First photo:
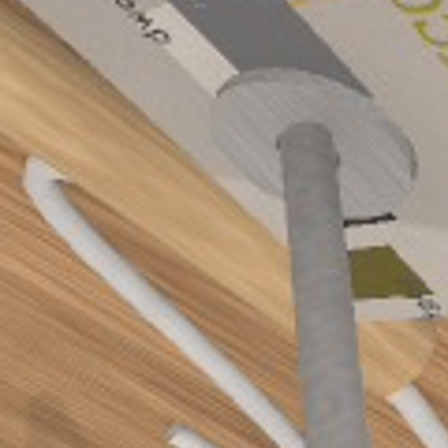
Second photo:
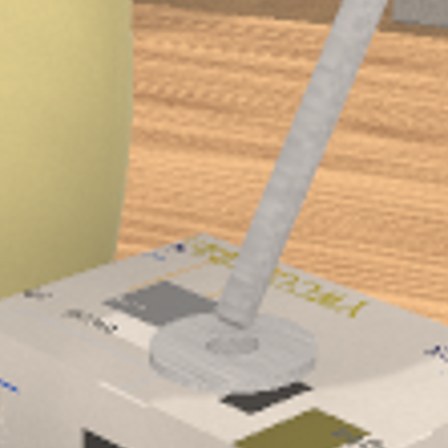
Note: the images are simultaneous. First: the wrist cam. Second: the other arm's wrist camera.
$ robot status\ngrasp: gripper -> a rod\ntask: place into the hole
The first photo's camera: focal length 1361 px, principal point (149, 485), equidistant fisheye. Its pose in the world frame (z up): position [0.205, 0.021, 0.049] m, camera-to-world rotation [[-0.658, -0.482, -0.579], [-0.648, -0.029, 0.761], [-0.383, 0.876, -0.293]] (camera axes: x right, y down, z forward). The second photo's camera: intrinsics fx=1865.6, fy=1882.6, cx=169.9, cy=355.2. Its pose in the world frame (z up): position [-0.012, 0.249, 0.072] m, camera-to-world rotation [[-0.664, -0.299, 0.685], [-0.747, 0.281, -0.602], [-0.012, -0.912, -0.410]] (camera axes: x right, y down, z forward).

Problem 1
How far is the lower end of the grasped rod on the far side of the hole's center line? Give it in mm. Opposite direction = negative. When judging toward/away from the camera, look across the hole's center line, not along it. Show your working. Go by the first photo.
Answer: The first photo: tip at (305, 134), hole at (308, 153)
The second photo: tip at (230, 324), hole at (233, 344)
Let g be the gap along the axis, d the offset away from the first photo's camera, and s the offset to the right in the first photo
s ≈ -0.9 mm
In the first photo it looks -1.5 mm out along the axis: 0.84 g + 0.54 d = -1.5
In the second photo it looks 2.5 mm out along the axis: 0.91 g - 0.4 d - 0.06 s = 2.5
Solving: g = 0.9 mm, d = -4.1 mm
Answer: -4.1
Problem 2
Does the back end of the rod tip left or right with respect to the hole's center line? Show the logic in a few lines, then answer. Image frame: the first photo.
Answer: Tip at (305, 134)
30 mm back along its center line: (332, 401)
If it were straight, that would be at (182, 416)
The difference has a component of 128.2 px right
At about 12.52 px/mm, that's 128.2 / 12.52 = 10.2 mm
Its back end leans asin(10.2 / 30) = 20° that way, so its tip points left
Answer: right
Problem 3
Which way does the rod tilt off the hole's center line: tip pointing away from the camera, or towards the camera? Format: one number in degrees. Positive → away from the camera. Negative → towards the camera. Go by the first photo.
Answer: 17
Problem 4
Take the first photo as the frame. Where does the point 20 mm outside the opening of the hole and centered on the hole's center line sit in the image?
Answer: (232, 329)
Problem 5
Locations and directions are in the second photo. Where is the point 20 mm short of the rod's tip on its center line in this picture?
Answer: (293, 172)
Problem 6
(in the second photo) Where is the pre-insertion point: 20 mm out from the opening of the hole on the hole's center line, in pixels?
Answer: (233, 186)
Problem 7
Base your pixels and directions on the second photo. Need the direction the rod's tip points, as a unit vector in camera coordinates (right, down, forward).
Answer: [-0.38, 0.91, 0.18]
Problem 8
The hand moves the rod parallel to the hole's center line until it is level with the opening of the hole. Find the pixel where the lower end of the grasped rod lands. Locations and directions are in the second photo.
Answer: (230, 330)
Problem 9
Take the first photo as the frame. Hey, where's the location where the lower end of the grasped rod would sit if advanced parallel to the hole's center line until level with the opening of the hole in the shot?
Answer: (308, 127)
